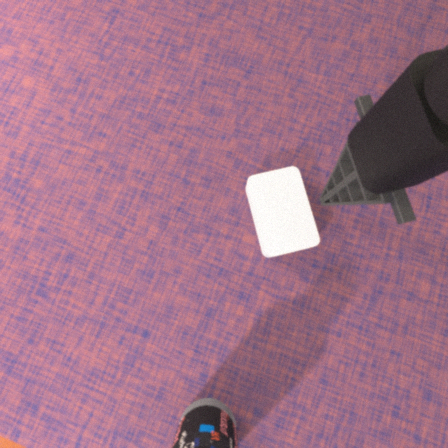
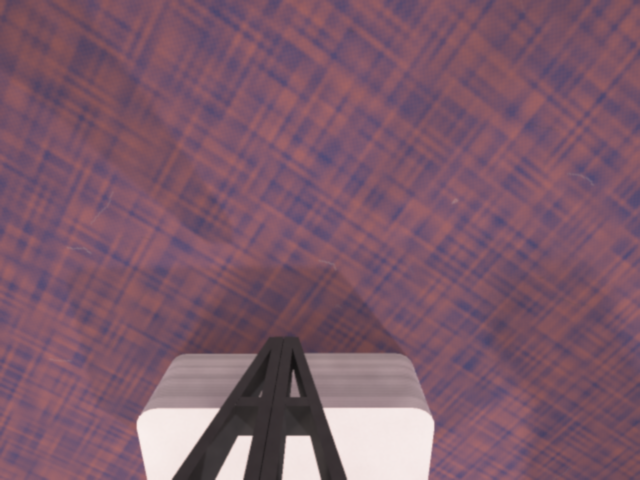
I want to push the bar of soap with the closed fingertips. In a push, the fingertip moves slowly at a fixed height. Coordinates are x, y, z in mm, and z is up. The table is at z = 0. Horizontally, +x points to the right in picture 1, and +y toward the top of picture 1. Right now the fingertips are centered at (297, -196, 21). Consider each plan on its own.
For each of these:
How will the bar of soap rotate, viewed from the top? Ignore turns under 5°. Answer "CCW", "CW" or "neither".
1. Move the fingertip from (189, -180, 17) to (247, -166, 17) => CW
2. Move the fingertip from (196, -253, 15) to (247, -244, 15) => CCW
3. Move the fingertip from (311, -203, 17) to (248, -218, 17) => CW
